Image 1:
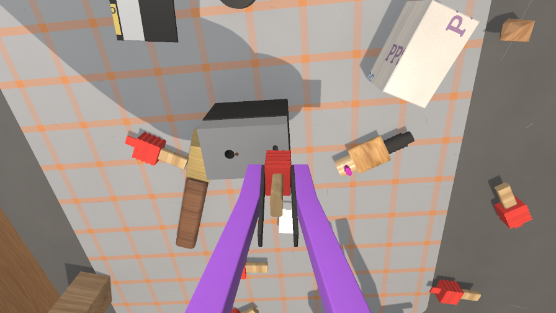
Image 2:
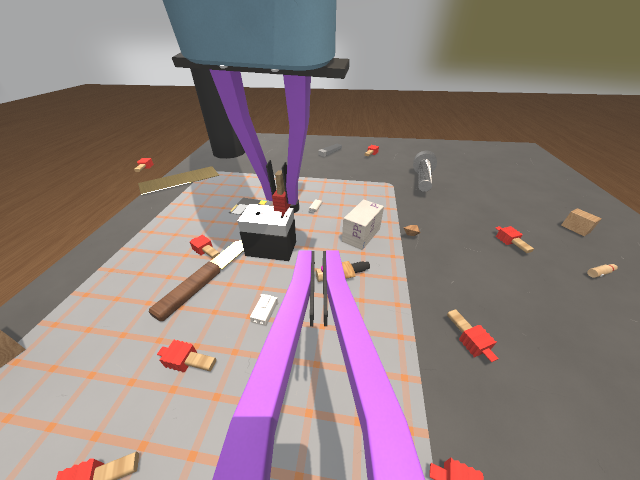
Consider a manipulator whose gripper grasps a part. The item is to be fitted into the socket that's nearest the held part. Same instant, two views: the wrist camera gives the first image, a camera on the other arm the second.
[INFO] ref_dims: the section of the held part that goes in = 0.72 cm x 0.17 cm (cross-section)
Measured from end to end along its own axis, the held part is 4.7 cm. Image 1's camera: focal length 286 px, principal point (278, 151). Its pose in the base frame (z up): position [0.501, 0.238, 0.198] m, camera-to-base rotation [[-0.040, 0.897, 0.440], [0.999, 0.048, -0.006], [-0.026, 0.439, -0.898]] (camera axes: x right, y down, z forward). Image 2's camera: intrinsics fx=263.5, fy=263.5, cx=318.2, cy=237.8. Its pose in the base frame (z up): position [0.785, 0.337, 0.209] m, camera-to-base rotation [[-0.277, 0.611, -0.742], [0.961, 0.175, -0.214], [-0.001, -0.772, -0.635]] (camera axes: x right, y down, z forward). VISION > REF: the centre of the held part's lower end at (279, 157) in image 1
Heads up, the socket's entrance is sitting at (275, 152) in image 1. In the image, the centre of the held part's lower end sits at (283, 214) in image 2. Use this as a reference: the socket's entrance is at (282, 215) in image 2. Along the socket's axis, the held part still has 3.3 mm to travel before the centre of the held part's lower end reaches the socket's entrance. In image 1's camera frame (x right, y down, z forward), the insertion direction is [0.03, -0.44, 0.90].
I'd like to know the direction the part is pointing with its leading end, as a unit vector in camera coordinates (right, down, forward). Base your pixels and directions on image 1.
[0.03, -0.44, 0.90]
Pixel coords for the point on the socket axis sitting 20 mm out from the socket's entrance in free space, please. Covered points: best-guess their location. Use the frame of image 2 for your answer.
(280, 199)
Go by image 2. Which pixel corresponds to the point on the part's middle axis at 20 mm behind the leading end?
(281, 197)
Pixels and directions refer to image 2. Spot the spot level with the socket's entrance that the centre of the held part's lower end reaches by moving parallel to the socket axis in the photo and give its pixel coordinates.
(283, 217)
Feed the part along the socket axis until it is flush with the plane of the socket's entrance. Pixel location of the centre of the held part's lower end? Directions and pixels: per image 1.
(279, 154)
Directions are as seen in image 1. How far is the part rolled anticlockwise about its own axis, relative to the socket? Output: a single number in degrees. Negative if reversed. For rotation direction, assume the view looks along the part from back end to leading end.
-4
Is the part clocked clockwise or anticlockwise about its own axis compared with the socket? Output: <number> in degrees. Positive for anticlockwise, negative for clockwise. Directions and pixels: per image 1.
-4
